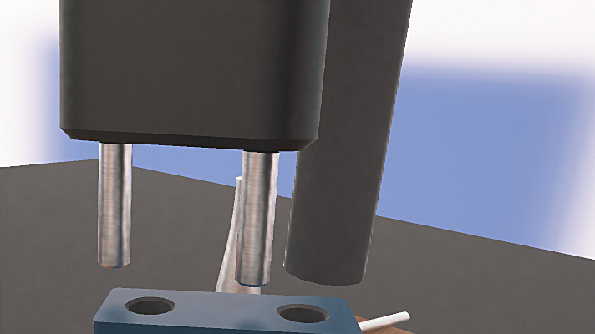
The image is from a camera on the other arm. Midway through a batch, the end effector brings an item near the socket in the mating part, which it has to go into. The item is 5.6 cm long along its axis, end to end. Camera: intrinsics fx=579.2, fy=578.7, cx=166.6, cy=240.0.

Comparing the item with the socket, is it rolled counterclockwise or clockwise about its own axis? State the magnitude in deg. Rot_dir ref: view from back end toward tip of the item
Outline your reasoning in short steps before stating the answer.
Across its tip, its midline runs from (99, 263) to (268, 285)
Matched to the socket, that would run from (93, 268) to (269, 280)
So it's rolled about 12° clockwise
=> Clockwise, 12 degrees

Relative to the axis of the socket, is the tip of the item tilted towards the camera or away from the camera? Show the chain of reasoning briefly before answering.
Tip at (179, 274)
30 mm back along its center line: (190, 33)
If it were straight, that would be at (182, 32)
The difference has a component of 0.9 px away from the camera
At about 0.85 px/mm, that's 0.9 / 0.85 = 1.1 mm
Its back end leans asin(1.1 / 30) = 2° that way, so its tip points towards the camera
=> Towards

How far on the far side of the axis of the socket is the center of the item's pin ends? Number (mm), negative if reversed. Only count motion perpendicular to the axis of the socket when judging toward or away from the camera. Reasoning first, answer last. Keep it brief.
Tip at (179, 274), socket at (225, 309)
Gap along the axis ≈ 3.2 mm
Pushed straight in, it lands at (179, 296)
Its miss has a component of 11.1 px away from the camera
Scale that way ≈ 2.75 px/mm
Offset = 11.1 / 2.75 = 4.0 mm
=> 4.0

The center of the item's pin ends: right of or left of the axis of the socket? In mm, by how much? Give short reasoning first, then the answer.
Tip at (179, 274), socket at (225, 309)
Gap along the axis ≈ 3.2 mm
Pushed straight in, it lands at (179, 296)
Its miss has a component of 45.9 px left
Scale that way ≈ 7.78 px/mm
Offset = 45.9 / 7.78 = 5.9 mm
=> Left, 5.9 mm
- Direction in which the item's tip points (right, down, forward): [-0.04, 0.97, 0.22]
